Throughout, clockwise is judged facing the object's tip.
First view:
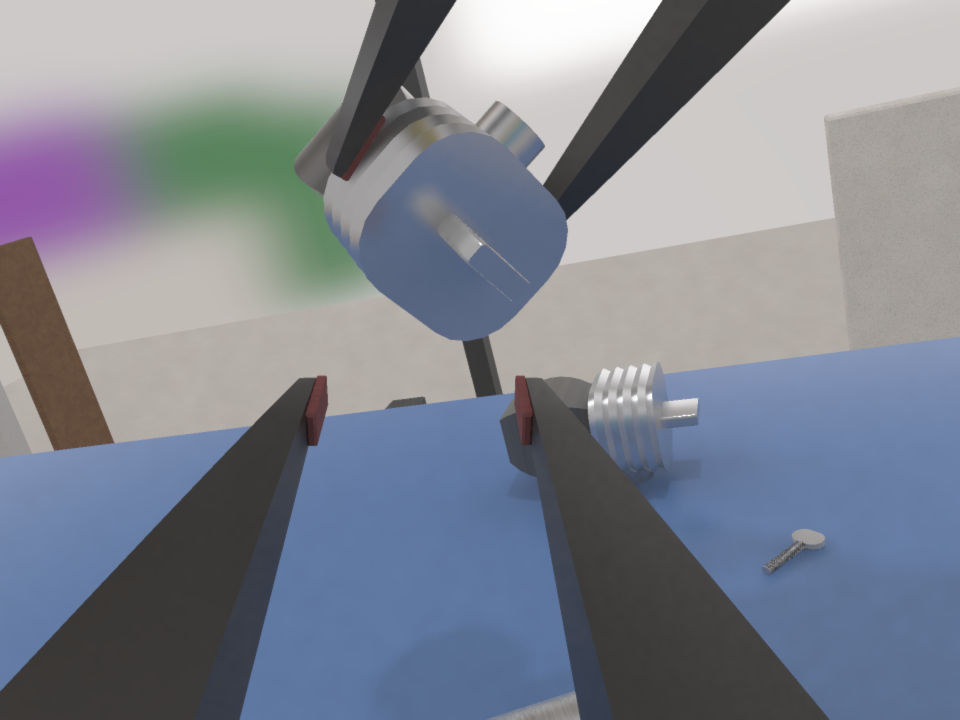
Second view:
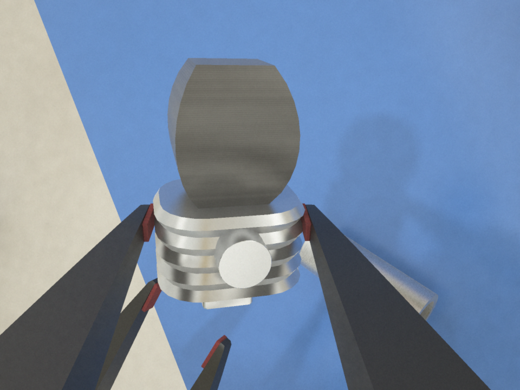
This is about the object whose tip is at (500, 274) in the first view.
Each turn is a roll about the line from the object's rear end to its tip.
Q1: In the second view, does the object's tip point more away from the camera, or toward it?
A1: Away
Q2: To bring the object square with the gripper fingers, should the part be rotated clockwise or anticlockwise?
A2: Anticlockwise
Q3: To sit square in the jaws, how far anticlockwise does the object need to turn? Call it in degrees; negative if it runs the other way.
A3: 11
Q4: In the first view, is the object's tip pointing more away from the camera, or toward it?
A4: Toward
